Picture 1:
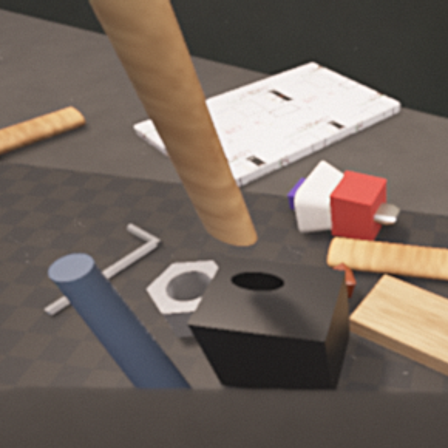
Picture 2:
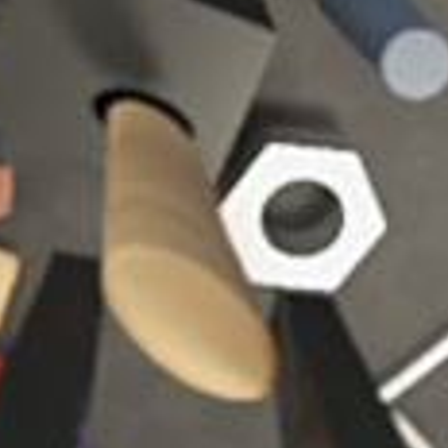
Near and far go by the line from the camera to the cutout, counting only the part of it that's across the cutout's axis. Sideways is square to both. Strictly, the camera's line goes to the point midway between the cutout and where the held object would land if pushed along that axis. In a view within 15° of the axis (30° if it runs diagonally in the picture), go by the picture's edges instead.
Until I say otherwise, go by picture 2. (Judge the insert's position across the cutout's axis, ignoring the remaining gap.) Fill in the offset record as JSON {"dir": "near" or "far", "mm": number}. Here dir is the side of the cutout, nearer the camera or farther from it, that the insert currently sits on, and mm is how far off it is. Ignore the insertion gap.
{"dir": "near", "mm": 2.9}
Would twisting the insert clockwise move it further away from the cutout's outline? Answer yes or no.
Yes
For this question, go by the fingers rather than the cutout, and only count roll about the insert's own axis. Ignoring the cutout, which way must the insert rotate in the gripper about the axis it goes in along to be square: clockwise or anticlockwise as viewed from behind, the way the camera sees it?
anticlockwise
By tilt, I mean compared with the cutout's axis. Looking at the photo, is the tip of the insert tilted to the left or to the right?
To the left.
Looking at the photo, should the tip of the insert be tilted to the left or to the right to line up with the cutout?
To the right.
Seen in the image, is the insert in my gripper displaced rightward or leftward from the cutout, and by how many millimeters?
Rightward, 3.7 mm
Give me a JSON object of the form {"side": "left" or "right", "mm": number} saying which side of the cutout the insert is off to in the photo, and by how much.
{"side": "right", "mm": 3.7}
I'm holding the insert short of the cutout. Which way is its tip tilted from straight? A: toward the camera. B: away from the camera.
B
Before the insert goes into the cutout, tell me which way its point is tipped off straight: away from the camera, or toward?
Away
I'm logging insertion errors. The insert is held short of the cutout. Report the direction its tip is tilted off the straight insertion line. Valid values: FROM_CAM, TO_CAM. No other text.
FROM_CAM
